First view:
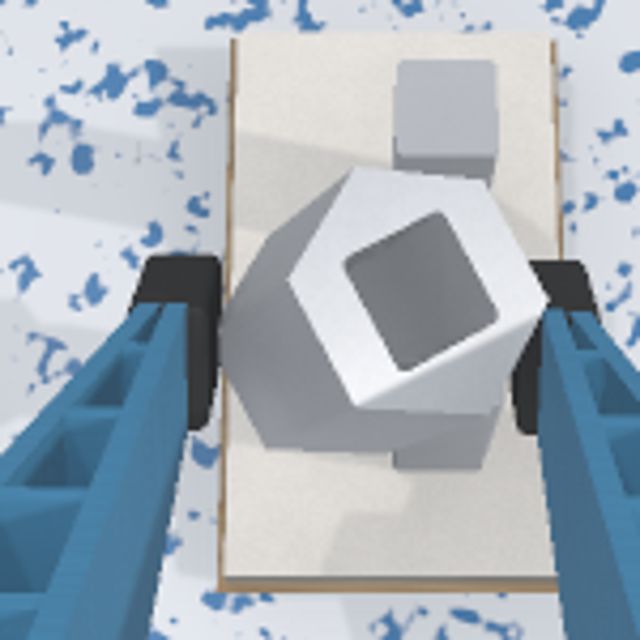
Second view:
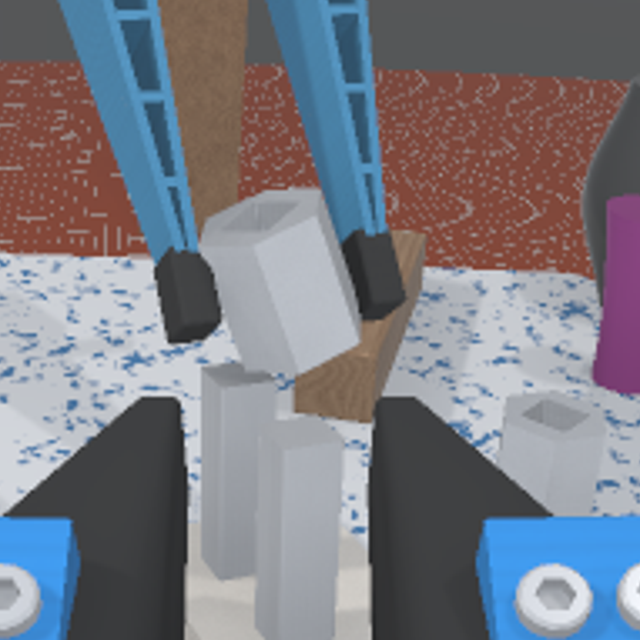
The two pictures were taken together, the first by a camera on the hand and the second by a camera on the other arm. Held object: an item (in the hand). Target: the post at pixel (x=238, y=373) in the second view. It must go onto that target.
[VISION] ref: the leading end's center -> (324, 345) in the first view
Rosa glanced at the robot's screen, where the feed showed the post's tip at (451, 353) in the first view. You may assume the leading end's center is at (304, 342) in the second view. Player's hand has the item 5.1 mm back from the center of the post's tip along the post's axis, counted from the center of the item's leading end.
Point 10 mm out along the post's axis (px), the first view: (455, 333)
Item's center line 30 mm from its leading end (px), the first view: (420, 290)
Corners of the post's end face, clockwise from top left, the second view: (199, 366), (254, 359), (278, 380), (221, 388)
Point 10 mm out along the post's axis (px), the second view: (239, 328)
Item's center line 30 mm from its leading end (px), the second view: (260, 217)
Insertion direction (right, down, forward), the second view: [-0.03, 0.94, 0.34]
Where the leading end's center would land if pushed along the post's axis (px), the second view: (303, 364)
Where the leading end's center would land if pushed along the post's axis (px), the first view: (325, 355)
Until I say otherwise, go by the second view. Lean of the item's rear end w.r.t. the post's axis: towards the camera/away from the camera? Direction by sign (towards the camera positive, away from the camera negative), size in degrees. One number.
+7
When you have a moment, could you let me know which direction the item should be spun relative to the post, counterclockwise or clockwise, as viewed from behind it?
Clockwise
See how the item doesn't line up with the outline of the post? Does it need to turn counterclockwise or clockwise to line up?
clockwise
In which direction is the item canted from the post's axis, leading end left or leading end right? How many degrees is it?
Right, 19 deg
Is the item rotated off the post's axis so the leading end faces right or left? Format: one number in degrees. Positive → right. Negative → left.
+19
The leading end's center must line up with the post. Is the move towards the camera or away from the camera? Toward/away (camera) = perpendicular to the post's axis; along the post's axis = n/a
Towards
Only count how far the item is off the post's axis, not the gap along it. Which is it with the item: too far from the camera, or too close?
Too far from the camera, 6.4 mm.
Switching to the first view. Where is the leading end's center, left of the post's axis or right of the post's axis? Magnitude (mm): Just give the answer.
Left, 15.1 mm
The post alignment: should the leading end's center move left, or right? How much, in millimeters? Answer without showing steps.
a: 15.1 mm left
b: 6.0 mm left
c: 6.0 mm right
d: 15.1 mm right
d
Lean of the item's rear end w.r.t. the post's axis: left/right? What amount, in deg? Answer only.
Right, 20 deg
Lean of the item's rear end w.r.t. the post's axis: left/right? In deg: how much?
Right, 20 deg
